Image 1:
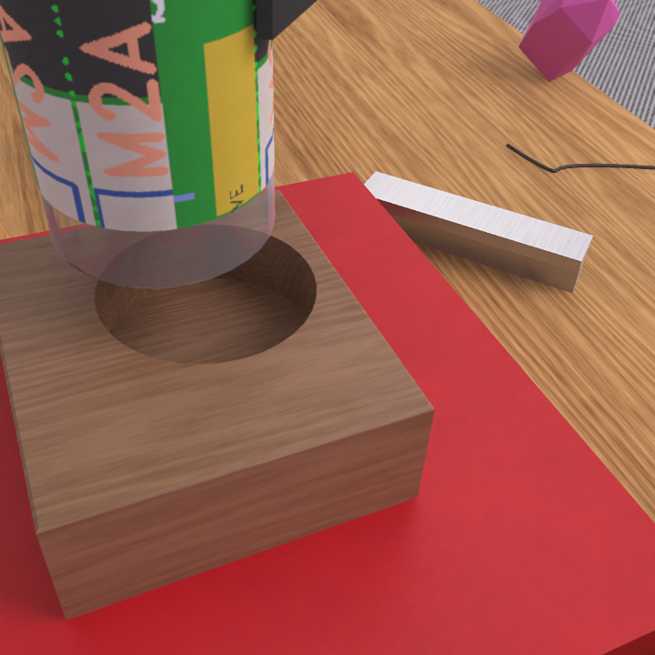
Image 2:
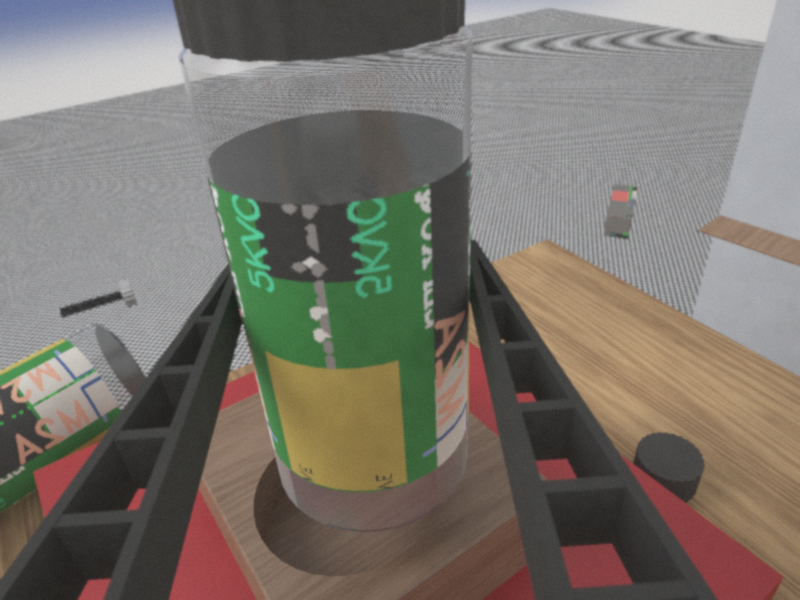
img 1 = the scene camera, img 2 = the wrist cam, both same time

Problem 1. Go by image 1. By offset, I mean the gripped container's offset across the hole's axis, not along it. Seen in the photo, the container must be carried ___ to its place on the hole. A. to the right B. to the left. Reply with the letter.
A

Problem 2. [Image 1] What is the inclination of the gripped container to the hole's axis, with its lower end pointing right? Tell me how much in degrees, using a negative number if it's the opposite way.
1

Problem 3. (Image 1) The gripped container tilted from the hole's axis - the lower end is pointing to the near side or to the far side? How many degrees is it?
Far side, 1°

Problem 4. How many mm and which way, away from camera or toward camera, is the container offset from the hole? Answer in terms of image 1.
5.5 mm away from the camera.
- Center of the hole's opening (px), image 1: (207, 287)
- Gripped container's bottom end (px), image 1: (165, 222)
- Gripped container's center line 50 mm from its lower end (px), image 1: (140, 34)
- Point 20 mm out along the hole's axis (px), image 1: (202, 226)
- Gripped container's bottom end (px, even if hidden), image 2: (373, 454)
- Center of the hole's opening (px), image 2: (345, 489)
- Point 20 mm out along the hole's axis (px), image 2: (338, 447)
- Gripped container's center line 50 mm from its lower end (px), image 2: (358, 322)
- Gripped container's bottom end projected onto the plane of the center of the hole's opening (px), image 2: (378, 492)
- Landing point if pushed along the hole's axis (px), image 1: (171, 277)

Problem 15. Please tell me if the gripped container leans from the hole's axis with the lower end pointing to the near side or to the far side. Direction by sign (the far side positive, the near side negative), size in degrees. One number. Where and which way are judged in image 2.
-1

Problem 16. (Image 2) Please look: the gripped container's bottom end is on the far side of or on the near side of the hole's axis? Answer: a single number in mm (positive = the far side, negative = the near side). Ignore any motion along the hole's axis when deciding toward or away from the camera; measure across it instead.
-3.5

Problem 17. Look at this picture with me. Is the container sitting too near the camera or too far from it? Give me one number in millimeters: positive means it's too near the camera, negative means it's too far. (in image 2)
+3.5 mm
